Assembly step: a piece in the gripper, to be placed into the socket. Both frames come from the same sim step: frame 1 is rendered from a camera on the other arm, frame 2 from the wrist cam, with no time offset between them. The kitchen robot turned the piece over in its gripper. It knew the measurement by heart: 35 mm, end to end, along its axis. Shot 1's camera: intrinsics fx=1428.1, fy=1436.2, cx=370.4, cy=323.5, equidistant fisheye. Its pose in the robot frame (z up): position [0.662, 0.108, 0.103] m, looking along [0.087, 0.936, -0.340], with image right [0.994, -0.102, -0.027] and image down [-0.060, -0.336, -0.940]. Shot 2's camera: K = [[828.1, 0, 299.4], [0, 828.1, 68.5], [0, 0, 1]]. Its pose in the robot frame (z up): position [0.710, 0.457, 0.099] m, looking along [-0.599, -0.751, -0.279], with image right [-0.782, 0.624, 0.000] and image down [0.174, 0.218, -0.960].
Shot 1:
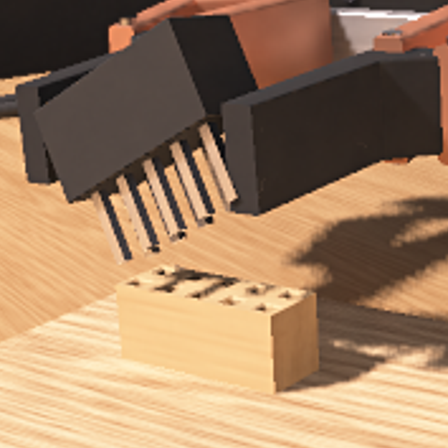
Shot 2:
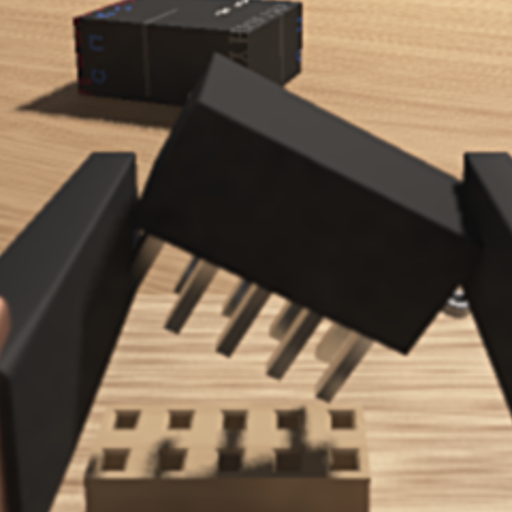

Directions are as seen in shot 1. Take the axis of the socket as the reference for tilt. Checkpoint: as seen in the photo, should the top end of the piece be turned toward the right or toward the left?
right
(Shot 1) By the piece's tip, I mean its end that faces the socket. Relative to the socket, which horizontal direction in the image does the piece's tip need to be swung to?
Left
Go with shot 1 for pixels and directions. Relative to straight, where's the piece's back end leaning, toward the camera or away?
It's leaning away from the camera.
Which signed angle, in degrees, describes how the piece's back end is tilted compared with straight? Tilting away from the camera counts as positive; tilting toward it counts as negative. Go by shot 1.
+24°
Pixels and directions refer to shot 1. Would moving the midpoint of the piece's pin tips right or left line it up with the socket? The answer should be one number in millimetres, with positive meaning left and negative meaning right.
-3.2
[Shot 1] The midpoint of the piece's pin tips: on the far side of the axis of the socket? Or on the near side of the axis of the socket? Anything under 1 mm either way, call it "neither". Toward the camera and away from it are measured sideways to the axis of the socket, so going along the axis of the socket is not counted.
Near side
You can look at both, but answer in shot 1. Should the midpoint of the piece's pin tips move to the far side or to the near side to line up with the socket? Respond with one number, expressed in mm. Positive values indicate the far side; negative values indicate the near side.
5.1
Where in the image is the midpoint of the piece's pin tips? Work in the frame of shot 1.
[192, 228]
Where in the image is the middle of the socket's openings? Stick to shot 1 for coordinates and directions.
[213, 288]
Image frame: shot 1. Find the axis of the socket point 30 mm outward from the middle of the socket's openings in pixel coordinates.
[204, 137]
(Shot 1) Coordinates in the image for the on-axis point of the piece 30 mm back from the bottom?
[136, 84]
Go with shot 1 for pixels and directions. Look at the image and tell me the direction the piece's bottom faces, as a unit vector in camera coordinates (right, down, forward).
[0.38, 0.92, -0.03]
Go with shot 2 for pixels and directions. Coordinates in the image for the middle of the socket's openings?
[231, 439]
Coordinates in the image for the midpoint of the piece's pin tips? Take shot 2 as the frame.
[226, 330]
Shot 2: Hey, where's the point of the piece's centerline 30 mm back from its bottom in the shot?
[328, 172]
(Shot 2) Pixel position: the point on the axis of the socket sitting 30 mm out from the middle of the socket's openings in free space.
[225, 250]
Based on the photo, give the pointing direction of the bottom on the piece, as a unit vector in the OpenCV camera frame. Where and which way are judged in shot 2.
[-0.49, 0.81, 0.34]
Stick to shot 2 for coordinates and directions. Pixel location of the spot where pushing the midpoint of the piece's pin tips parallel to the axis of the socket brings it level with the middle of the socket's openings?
[228, 410]
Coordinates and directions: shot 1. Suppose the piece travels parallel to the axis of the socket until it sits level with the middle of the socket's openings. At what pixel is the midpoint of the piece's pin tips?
[197, 298]
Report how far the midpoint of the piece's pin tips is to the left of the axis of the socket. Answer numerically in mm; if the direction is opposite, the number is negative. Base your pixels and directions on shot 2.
0.3
